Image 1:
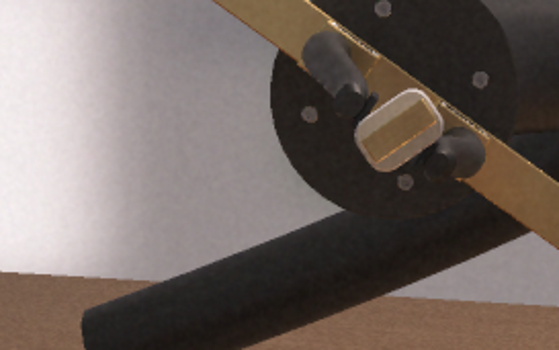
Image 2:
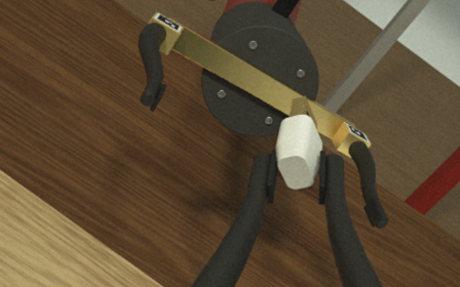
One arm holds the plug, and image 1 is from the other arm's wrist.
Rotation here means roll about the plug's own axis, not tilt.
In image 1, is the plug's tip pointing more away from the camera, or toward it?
toward
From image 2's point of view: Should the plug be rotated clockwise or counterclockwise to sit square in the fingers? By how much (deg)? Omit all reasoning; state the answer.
clockwise, 20°
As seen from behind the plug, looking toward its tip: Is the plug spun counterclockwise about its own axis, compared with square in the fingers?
yes
